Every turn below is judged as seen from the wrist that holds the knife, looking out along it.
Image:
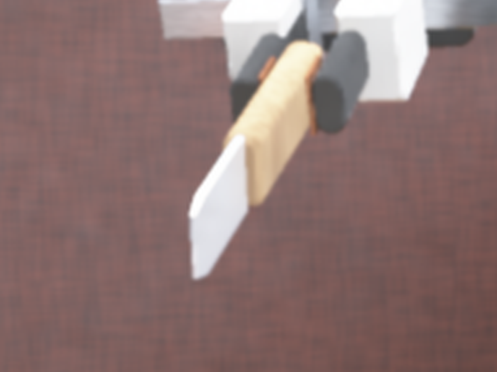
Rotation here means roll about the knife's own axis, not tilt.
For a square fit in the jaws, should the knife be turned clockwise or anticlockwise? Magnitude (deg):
5° clockwise
